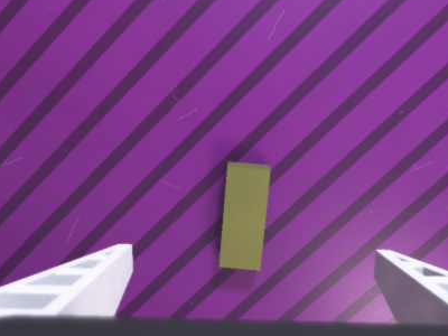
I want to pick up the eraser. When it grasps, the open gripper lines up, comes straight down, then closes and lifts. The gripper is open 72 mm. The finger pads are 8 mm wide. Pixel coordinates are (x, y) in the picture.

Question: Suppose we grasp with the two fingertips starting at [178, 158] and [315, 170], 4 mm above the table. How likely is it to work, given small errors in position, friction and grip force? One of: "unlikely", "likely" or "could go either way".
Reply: likely
